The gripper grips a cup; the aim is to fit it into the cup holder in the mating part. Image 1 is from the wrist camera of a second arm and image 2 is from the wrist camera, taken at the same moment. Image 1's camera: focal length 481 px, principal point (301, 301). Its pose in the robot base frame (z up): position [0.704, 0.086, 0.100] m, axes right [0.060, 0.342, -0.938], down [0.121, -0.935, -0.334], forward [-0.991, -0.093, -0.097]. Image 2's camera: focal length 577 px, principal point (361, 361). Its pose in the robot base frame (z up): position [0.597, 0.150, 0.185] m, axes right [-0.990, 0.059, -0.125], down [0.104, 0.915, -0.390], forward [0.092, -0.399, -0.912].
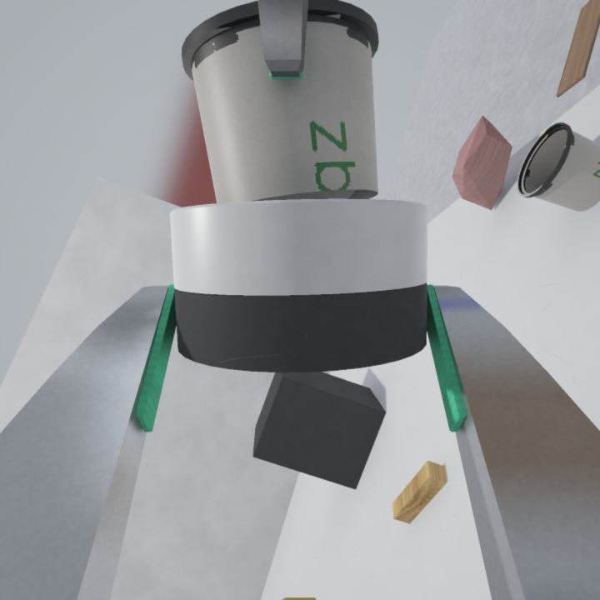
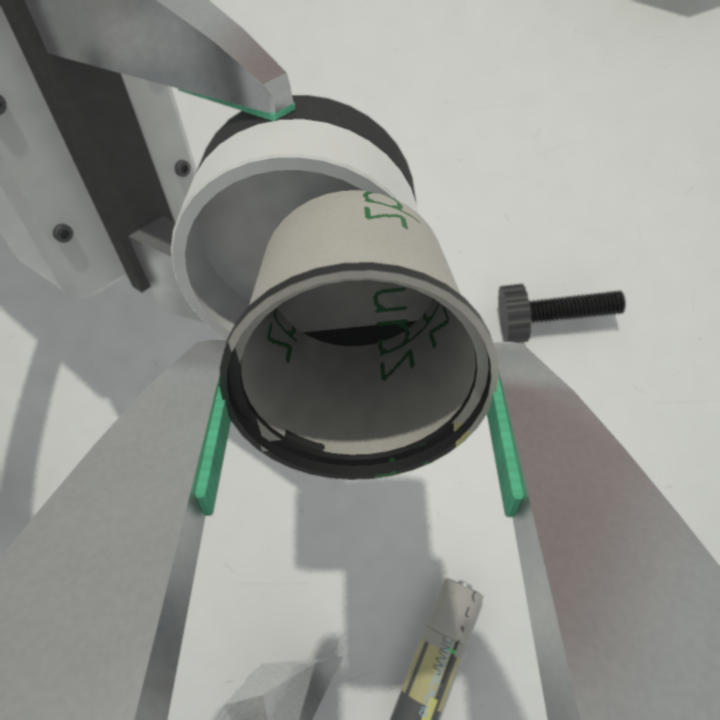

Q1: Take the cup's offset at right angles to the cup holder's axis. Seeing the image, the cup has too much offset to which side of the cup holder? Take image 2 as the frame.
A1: The right
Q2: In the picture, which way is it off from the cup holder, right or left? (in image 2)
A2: right
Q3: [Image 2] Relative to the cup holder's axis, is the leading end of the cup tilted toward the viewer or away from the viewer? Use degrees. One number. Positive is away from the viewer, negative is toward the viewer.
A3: 6
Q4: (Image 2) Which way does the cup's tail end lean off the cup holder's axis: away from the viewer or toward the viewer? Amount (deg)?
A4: toward, 6°
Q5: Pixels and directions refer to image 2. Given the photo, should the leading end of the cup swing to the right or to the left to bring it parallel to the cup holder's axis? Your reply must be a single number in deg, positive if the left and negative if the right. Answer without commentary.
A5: -1
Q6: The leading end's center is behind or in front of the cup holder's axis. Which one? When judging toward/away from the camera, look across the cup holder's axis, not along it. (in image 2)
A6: in front
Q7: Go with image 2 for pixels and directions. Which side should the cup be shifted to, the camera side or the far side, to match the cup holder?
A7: The far side, 1.7 mm.
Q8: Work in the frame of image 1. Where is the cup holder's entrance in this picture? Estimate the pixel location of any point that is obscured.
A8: (298, 210)
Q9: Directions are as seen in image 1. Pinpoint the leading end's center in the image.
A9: (298, 204)
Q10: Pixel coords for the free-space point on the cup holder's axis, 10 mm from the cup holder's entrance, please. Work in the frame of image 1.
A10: (297, 153)
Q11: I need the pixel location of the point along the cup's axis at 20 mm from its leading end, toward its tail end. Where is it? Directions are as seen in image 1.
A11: (286, 102)
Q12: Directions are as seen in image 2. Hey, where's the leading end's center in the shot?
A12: (353, 276)
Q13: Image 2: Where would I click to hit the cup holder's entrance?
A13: (299, 275)
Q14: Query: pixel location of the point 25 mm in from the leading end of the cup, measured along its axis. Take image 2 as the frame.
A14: (358, 367)
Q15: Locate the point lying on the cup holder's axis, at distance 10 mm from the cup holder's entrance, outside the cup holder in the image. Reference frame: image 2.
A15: (295, 310)
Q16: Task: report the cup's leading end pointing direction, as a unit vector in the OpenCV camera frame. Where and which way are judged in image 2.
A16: [-0.04, -0.64, 0.77]
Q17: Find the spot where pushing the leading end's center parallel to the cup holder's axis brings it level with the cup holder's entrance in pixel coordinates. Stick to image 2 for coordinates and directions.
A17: (353, 270)
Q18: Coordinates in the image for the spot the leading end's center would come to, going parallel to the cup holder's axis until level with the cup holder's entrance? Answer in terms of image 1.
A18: (298, 213)
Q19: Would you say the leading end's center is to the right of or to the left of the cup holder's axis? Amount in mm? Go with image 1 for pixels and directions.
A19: left, 0.1 mm
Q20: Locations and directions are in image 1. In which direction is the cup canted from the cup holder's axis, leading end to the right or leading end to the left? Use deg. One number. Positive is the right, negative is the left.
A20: 5
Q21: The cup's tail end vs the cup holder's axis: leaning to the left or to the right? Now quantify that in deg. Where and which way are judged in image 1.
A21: left, 5°
